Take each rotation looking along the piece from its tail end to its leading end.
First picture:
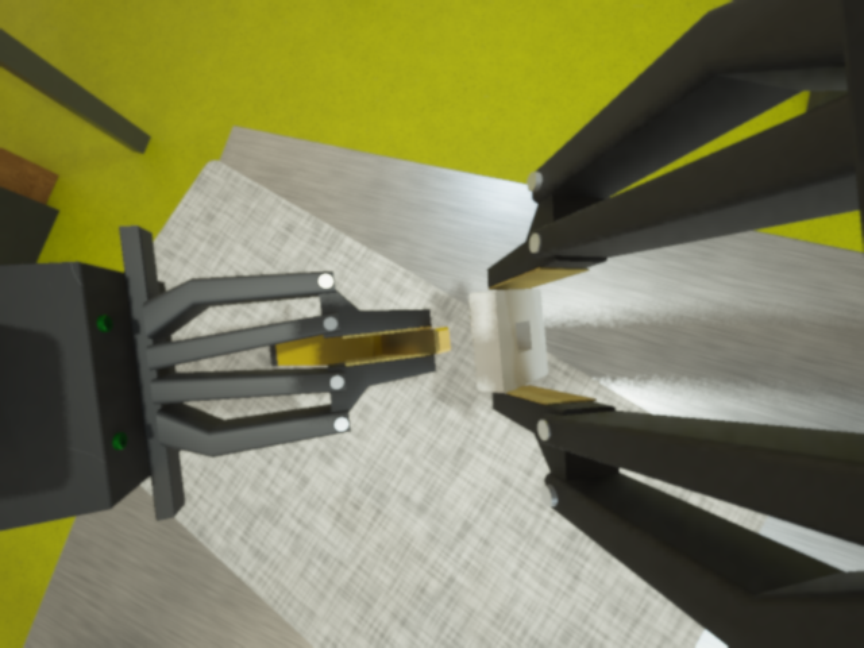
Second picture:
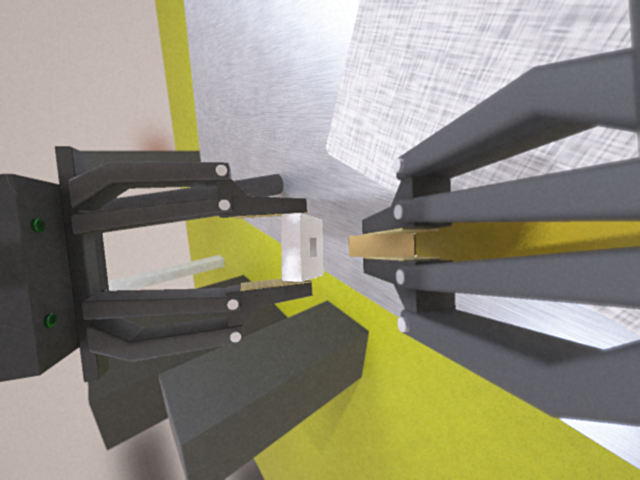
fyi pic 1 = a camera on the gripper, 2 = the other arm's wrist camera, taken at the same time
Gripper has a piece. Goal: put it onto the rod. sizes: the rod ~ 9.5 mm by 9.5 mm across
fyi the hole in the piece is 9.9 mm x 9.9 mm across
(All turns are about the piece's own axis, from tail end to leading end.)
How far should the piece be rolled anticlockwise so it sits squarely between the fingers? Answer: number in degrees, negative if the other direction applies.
-6
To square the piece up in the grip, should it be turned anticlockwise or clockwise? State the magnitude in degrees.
6° clockwise
